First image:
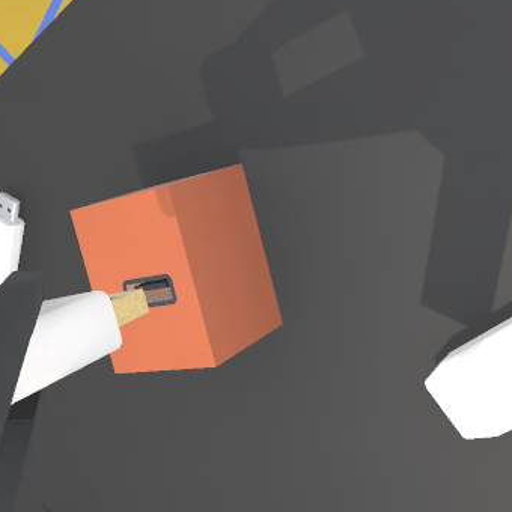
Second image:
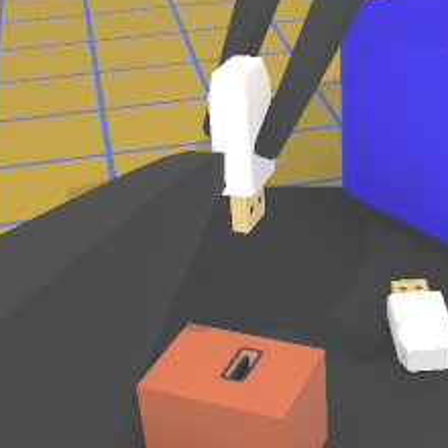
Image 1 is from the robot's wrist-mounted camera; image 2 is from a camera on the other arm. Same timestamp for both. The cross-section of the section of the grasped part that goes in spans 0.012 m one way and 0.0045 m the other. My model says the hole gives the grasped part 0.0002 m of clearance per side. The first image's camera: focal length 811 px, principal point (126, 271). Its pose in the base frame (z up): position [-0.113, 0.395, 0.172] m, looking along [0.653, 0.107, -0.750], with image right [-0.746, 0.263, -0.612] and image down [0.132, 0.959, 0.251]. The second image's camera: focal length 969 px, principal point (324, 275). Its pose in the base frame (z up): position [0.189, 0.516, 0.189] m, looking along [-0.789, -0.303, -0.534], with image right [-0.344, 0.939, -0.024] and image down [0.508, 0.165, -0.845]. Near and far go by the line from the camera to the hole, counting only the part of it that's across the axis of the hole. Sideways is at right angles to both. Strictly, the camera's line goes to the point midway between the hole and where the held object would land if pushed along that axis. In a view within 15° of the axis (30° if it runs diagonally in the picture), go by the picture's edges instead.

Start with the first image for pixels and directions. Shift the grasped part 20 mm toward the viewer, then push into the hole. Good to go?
No. That move goes the wrong way. Move the grasped part 20 mm away from the viewer. Then slide it straight in.

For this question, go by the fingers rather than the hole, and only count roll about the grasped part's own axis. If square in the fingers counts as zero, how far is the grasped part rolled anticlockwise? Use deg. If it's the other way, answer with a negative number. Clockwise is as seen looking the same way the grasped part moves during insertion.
23
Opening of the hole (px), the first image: (149, 292)
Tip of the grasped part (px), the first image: (122, 304)
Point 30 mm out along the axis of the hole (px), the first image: (60, 332)
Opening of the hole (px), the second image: (242, 364)
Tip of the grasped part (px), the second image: (249, 221)
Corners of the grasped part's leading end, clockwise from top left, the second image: (250, 210), (265, 212), (248, 233), (232, 231)
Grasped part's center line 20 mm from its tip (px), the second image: (244, 153)
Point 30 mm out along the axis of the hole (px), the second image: (233, 268)
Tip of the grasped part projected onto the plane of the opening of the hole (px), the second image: (256, 320)
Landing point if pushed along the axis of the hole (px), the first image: (215, 261)
